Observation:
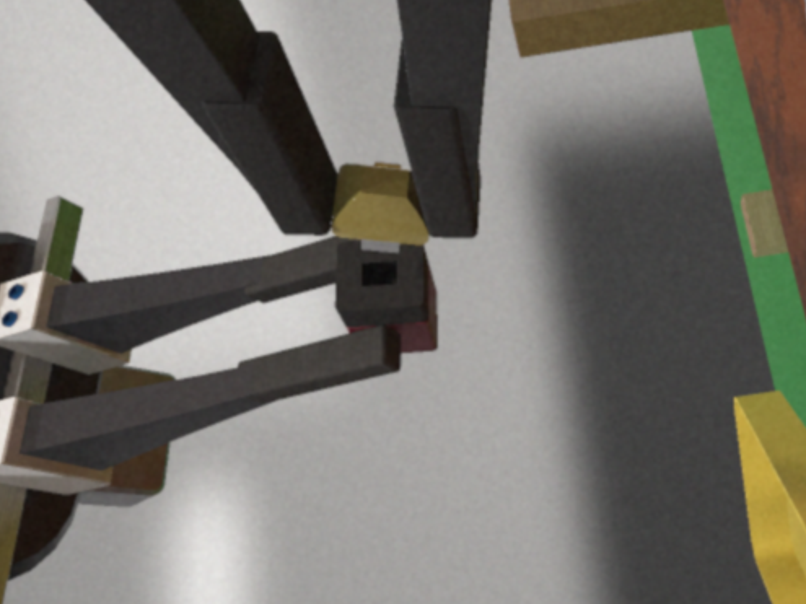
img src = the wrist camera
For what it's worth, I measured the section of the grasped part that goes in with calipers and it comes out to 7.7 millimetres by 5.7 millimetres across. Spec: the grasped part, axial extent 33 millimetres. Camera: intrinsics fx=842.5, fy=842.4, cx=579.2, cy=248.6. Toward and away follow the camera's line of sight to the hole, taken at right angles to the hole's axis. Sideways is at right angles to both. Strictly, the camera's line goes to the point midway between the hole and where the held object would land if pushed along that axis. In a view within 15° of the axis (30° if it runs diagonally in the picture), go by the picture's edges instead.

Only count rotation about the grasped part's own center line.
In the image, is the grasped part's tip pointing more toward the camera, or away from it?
away
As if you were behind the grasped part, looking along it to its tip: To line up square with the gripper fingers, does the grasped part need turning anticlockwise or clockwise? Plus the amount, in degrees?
anticlockwise, 1.0 degrees
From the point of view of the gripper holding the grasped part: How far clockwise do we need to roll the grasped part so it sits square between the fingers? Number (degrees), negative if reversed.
-1.0
